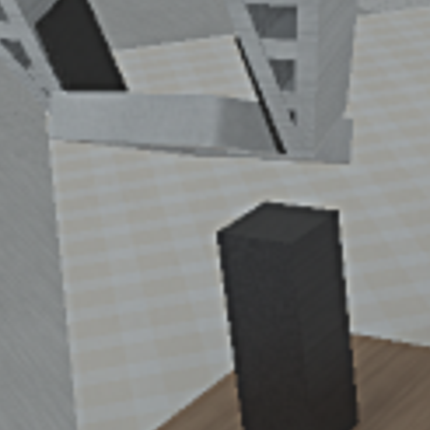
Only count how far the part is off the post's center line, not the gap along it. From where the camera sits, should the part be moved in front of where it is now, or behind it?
behind
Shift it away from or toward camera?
Away
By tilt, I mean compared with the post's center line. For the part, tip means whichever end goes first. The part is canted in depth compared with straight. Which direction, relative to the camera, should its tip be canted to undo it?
Away from the camera
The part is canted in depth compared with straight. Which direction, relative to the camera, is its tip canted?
Toward the camera
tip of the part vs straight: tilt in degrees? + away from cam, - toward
-21°
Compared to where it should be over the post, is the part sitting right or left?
left
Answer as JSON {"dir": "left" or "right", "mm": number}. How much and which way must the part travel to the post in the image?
{"dir": "right", "mm": 11.4}
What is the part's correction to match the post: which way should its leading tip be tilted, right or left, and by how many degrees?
Right, 12 degrees
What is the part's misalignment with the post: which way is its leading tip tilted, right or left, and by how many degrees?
Left, 12 degrees
